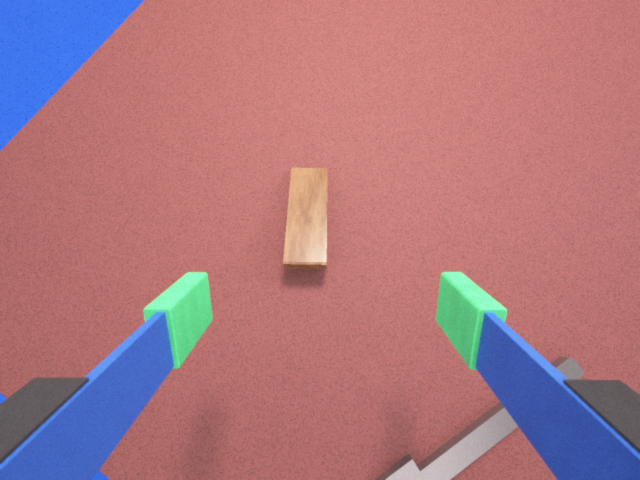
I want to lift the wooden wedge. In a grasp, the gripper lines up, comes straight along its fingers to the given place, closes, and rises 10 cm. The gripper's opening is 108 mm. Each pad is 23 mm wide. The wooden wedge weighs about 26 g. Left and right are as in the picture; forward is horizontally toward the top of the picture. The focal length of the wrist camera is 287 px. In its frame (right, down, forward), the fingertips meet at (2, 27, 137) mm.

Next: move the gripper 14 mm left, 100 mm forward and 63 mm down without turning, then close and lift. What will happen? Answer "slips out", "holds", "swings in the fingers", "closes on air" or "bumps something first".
closes on air

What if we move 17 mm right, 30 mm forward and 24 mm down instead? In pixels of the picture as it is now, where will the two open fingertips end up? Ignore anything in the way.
(259, 246) and (445, 246)

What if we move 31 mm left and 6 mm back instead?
(143, 311) and (372, 311)

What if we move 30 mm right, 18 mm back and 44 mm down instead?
(284, 331) and (462, 331)

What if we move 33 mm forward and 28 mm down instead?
(233, 244) and (414, 244)

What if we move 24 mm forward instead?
(215, 248) and (433, 248)

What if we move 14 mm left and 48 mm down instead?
(218, 301) and (387, 301)

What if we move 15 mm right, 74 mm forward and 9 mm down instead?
(255, 166) and (445, 165)
